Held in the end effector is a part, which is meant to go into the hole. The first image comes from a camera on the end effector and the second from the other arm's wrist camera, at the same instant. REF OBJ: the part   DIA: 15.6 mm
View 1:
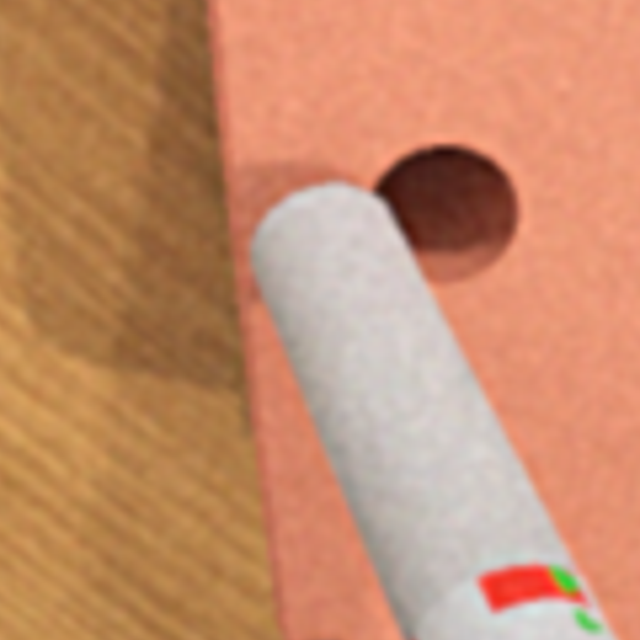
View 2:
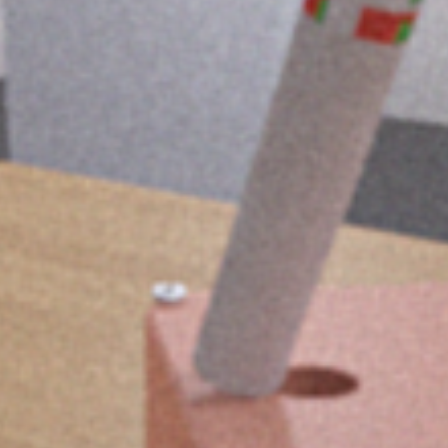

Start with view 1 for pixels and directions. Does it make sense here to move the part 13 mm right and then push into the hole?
No. Tilt the part's tail end 12° left and 14° to the near side, pivoting on its tip. Then make that move, and guide it straight in.

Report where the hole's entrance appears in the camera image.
(443, 215)

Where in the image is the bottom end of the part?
(320, 240)

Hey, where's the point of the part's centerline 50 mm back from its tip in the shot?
(471, 567)

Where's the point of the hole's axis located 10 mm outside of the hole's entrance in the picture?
(450, 253)

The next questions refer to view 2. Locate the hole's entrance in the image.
(311, 381)

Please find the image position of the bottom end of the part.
(234, 373)

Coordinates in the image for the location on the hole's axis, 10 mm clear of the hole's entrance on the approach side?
(314, 323)

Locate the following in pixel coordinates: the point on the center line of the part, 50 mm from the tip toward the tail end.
(336, 77)

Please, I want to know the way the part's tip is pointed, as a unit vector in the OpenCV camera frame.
[-0.23, 0.74, 0.63]

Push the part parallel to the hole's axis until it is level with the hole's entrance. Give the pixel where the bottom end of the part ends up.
(234, 387)

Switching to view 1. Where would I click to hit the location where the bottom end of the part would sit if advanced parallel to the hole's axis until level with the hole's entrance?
(320, 232)
